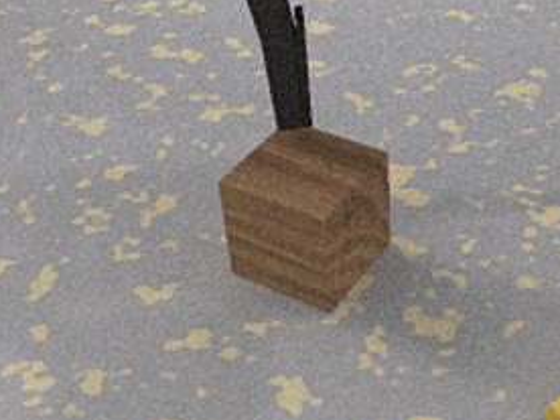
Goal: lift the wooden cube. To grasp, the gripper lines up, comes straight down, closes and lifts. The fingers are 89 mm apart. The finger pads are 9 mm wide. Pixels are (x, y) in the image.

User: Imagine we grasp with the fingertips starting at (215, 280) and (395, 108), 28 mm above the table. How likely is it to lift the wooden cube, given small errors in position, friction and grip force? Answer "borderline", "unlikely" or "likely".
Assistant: likely
